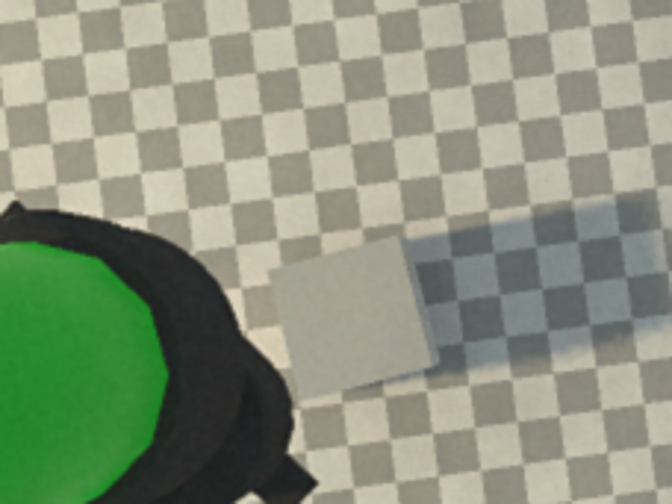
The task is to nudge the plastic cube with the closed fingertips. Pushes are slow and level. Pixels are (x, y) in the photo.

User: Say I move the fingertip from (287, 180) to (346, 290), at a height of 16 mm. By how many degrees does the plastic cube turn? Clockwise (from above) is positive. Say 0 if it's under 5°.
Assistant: 0
